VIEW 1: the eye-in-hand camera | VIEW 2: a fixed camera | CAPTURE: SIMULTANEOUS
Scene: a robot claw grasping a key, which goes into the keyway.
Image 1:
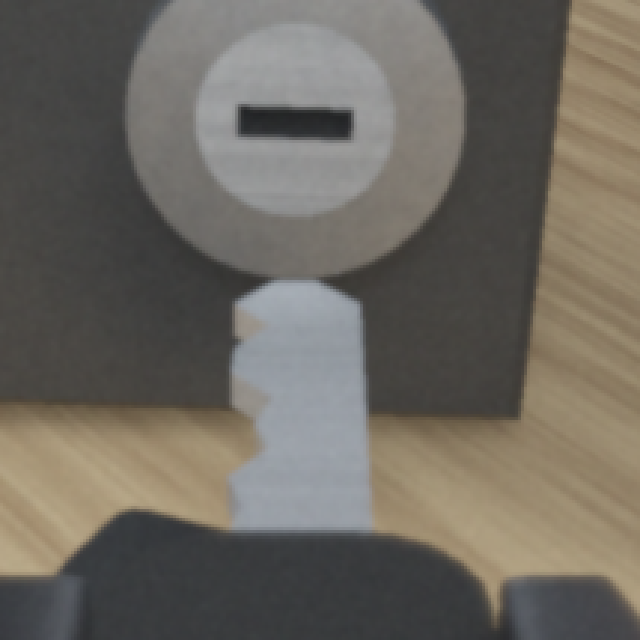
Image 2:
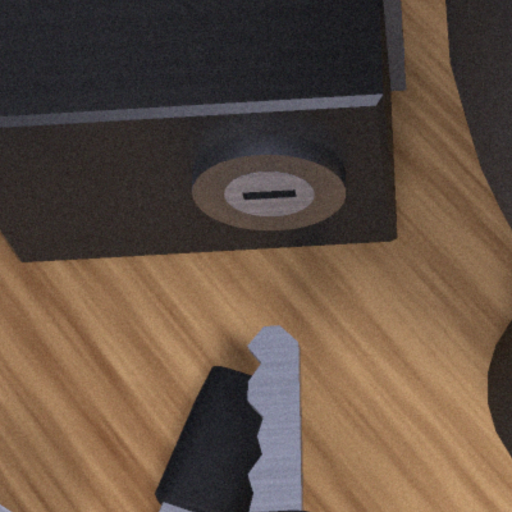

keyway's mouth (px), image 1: [295, 122]
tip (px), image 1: [294, 296]
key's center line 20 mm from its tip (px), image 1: [294, 465]
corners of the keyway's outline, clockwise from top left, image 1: [237, 104], [354, 108], [352, 141], [236, 137]
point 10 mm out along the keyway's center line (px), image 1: [294, 182]
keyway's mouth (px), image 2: [269, 194]
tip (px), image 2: [272, 328]
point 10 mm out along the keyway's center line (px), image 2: [269, 251]
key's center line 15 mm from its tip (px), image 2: [273, 422]
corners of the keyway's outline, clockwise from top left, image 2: [242, 192], [294, 189], [296, 196], [244, 200]
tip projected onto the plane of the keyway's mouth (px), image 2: [272, 201]
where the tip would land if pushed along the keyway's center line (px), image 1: [297, 152]

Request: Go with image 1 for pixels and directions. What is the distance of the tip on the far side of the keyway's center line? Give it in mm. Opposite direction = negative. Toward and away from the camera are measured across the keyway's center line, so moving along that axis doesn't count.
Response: +2.2

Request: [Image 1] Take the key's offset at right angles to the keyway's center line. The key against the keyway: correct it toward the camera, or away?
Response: toward the camera

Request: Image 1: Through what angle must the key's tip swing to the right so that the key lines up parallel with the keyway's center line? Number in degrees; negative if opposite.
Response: 0

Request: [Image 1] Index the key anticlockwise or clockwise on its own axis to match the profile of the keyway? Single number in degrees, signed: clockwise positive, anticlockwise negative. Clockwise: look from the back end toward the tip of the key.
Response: +2

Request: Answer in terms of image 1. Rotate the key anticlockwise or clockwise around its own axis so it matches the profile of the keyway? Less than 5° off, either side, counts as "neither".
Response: neither

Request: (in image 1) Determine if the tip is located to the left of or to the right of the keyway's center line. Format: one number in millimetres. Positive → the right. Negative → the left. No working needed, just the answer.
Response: +0.2

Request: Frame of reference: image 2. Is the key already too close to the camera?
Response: No

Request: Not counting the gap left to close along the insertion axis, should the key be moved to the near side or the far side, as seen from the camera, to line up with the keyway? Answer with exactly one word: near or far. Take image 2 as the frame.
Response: near
